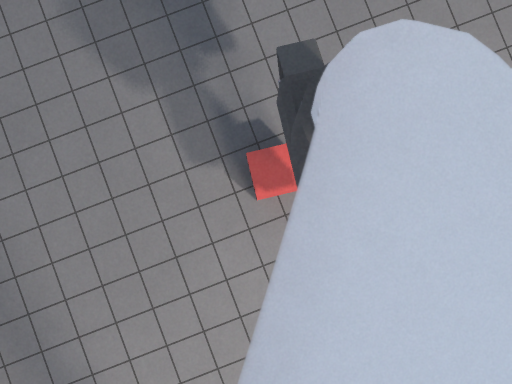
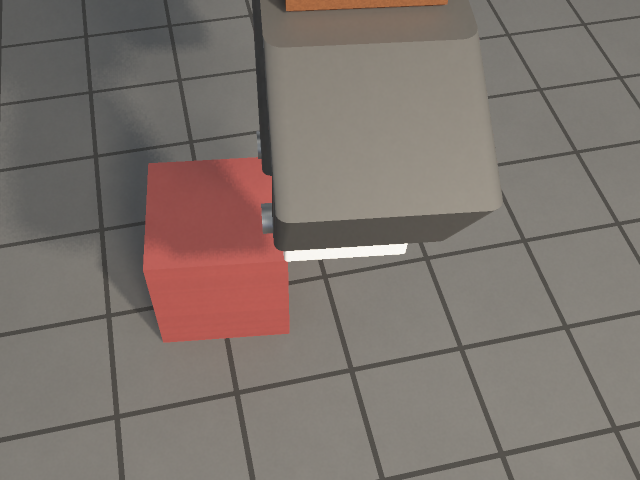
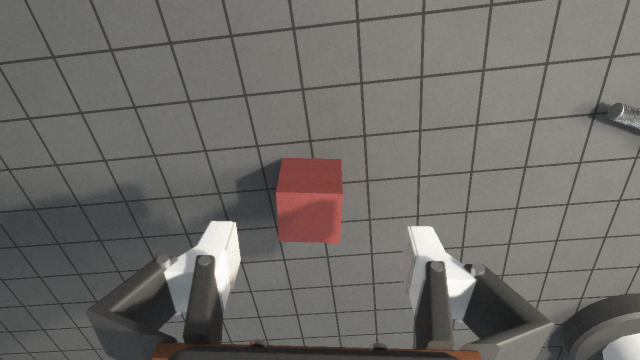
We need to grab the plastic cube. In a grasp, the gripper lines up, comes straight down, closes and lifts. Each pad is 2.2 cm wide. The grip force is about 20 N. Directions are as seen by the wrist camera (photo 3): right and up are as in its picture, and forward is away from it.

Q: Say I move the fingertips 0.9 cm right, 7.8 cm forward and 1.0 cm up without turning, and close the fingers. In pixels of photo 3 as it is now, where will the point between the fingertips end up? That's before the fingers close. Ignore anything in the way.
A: (334, 208)

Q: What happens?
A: It's held firmly, and lifts cleanly.

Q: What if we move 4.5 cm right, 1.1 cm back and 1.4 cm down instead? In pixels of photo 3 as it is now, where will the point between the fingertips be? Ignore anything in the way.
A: (431, 282)

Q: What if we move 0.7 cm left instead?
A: (304, 243)

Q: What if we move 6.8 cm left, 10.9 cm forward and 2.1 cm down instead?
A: (225, 247)

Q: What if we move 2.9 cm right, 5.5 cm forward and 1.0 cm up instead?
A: (370, 210)
